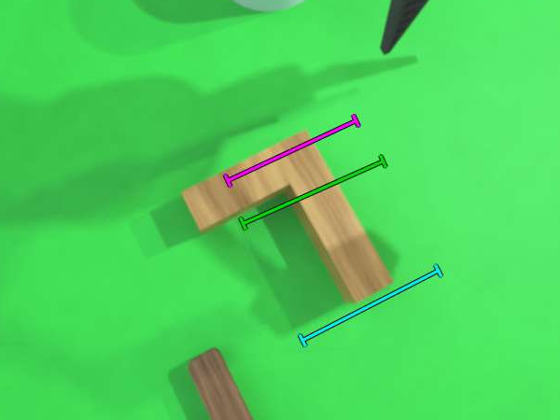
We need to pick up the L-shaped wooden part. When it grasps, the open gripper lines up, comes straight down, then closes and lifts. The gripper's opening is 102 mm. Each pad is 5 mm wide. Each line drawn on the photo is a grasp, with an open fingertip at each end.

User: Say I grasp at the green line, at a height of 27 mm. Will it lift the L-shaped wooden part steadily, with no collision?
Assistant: Yes
